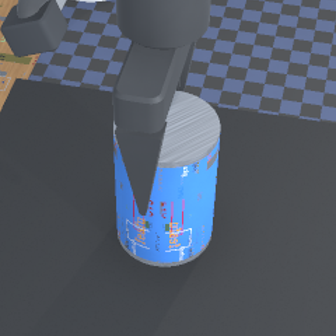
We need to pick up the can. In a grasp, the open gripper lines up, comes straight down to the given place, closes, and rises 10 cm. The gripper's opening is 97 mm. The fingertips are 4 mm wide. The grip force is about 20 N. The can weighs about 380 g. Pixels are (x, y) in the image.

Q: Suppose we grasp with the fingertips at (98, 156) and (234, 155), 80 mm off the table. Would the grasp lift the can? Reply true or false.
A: true
